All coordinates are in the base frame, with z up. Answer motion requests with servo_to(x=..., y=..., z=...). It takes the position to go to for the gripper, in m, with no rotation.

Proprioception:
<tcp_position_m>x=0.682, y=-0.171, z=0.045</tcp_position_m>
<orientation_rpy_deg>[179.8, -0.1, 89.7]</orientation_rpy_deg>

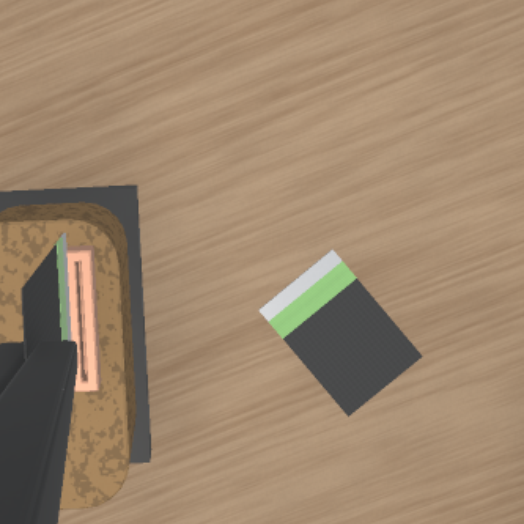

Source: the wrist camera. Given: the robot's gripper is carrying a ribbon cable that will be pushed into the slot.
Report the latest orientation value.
[179.8, -0.1, 89.7]
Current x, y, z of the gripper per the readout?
x=0.682, y=-0.171, z=0.045
